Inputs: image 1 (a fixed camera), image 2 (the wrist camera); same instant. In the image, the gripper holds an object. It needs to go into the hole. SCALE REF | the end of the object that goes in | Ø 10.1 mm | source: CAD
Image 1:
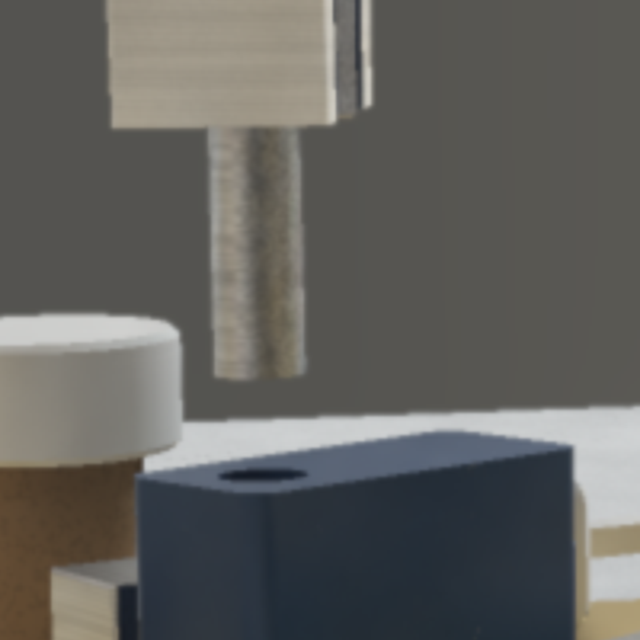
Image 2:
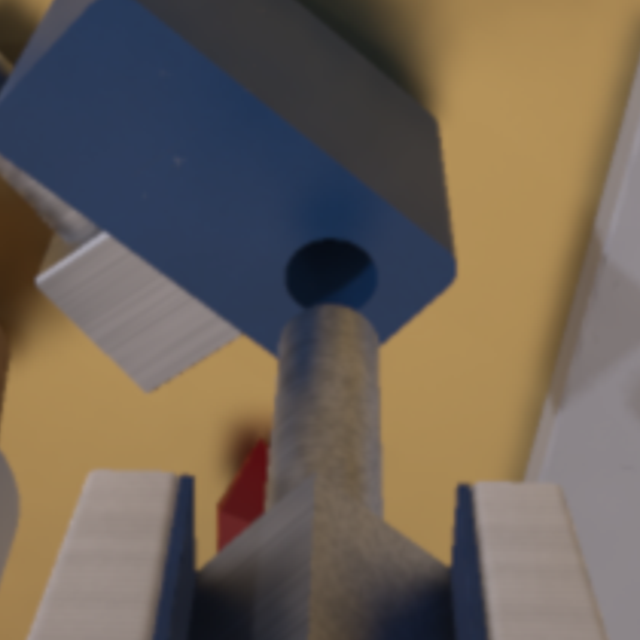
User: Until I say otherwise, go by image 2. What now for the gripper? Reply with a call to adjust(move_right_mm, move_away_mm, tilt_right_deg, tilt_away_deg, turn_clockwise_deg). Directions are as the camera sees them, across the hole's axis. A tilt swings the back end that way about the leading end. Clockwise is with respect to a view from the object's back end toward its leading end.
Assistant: adjust(0.0, 0.0, 0, 0, 0)
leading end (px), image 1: (260, 373)
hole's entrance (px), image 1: (262, 475)
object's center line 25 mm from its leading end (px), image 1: (254, 149)
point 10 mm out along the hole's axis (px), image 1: (260, 386)
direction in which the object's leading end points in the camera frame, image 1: [0.02, 0.99, 0.16]
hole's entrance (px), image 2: (331, 277)
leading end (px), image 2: (329, 346)
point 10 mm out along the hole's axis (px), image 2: (329, 337)
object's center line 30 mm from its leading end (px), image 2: (321, 596)
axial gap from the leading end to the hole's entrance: 11 mm
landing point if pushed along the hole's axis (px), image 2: (331, 277)
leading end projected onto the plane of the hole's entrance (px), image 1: (262, 475)
